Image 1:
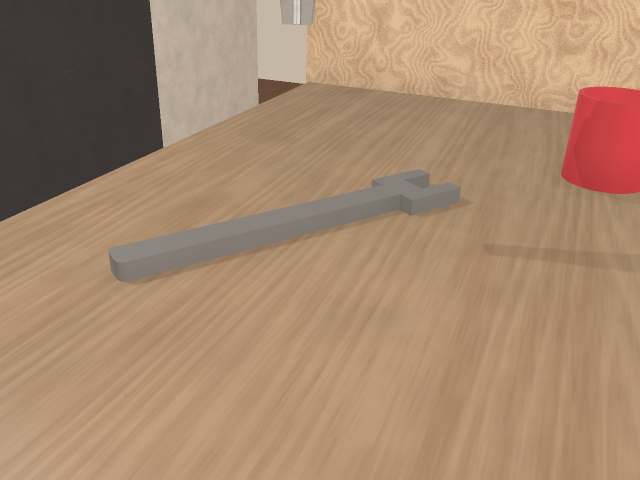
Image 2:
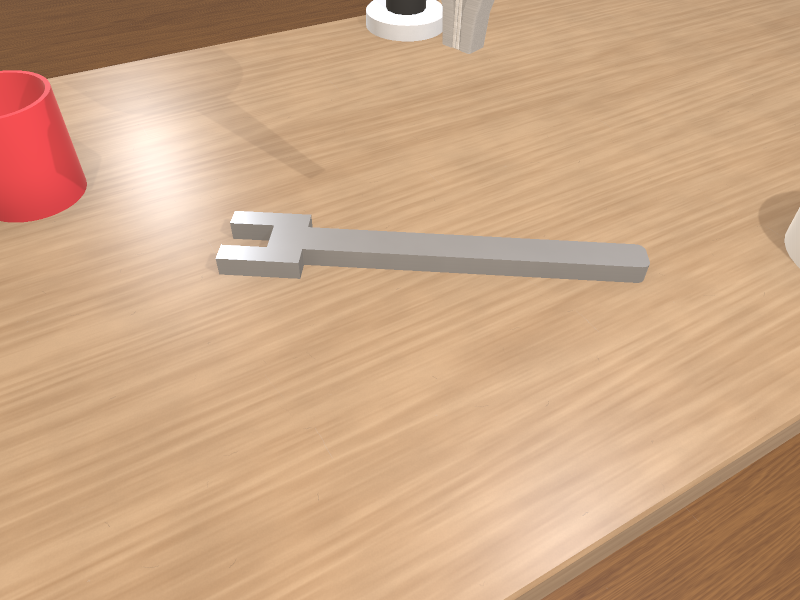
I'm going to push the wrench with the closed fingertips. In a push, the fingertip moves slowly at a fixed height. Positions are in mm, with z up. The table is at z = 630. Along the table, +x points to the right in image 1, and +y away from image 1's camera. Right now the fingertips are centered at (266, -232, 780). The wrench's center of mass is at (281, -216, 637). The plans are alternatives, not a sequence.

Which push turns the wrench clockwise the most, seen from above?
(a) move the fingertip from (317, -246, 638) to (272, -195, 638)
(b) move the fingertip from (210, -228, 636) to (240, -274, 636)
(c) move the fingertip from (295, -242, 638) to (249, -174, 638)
(c)

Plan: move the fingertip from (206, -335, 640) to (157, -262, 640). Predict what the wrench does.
It slides, and turns clockwise by about 15° (seen from above).

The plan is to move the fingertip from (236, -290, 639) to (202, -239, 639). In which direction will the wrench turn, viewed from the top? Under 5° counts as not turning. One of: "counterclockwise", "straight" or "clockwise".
clockwise

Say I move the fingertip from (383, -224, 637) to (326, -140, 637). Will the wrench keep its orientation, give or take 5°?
No.

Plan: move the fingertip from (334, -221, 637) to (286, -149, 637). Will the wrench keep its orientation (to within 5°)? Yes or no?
No

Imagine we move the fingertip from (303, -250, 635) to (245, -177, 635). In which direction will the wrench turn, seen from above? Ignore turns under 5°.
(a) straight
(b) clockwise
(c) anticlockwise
b

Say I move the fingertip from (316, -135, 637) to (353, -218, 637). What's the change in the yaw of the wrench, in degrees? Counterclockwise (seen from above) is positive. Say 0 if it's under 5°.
-23

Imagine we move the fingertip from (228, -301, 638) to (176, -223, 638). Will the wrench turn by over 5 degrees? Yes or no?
Yes

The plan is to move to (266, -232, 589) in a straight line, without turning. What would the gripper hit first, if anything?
The wrench
